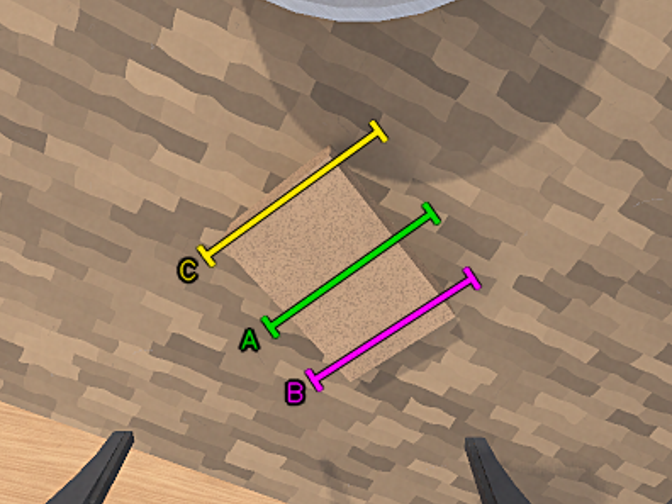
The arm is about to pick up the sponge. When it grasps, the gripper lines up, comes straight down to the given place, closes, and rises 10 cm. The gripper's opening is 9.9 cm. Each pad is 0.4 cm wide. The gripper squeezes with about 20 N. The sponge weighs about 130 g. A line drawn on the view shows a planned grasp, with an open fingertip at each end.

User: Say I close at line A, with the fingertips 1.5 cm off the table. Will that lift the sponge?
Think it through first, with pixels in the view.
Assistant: Open fingertips: [270, 327] and [431, 213]
Way in: clear.
The fingers overlap it by 1.2 cm from their tips.
Width at the pads: 6.2 cm
Once gripped, the pads press on it head-on.
Weight: about 130 g
Center of mass: [340, 268], 0.4 cm horizontally from the middle of where it's gripped
The pads can hold that.
Answer: Yes.
